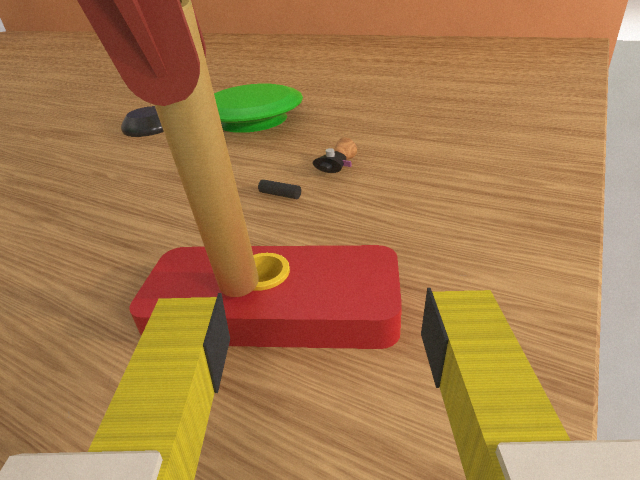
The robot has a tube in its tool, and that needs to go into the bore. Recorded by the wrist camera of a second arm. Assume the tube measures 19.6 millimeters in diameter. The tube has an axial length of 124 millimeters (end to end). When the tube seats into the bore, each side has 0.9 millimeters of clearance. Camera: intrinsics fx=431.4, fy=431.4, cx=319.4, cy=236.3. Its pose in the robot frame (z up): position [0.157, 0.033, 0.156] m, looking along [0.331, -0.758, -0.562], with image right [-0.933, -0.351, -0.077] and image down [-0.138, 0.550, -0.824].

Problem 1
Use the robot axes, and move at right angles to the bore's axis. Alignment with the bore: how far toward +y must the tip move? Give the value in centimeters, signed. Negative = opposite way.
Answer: -1.39
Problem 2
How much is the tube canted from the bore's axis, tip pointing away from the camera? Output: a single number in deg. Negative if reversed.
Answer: 10
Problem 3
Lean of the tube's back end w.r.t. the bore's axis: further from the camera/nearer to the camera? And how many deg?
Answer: Nearer, 10°
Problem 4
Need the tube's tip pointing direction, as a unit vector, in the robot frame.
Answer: [0.08, -0.16, -0.98]
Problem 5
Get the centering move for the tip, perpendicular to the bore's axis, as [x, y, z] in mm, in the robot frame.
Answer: [-5.4, -13.9, 0.0]
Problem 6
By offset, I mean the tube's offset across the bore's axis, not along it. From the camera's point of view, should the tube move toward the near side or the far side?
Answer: Toward the far side.
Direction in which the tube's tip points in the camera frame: [0.06, 0.71, 0.70]
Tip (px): x=238, y=281
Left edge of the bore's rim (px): x=241, y=273
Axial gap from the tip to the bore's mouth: 0.19 cm
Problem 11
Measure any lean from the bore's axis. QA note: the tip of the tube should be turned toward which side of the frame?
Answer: Left
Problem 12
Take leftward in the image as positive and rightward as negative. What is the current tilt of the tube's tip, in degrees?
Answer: -2°
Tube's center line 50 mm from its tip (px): x=215, y=202
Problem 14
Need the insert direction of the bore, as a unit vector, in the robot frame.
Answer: [0.00, 0.00, -1.00]
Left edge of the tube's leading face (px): x=218, y=285
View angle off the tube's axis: 42°
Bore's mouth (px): x=262, y=268
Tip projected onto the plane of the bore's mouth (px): x=239, y=283
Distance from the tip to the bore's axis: 1.49 cm
